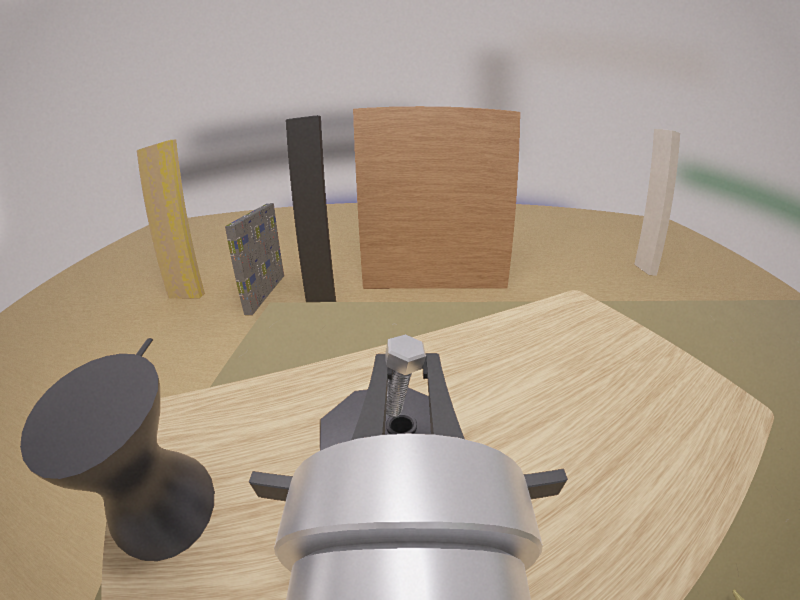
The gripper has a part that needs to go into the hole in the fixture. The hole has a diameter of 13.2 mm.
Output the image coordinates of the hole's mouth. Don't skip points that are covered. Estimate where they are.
(401, 423)
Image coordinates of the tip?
(391, 410)
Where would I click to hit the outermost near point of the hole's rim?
(401, 431)
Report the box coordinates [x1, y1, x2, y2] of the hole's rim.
[390, 415, 412, 431]
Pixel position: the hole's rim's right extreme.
(412, 423)
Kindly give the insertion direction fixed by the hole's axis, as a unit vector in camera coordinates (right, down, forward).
[0.02, 0.89, 0.46]
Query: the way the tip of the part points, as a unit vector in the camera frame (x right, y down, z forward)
[-0.17, 0.85, 0.50]
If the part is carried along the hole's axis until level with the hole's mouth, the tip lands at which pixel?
(392, 421)
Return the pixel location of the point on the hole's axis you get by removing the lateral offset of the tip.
(401, 412)
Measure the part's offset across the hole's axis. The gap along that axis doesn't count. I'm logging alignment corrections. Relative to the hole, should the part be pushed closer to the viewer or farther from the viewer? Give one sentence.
It should be pushed closer to the viewer.
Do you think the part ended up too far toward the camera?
No
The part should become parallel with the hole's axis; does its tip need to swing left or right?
Right
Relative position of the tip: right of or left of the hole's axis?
Left
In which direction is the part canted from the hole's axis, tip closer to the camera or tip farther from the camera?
Farther
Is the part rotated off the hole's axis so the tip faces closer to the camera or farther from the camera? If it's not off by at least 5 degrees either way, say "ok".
ok
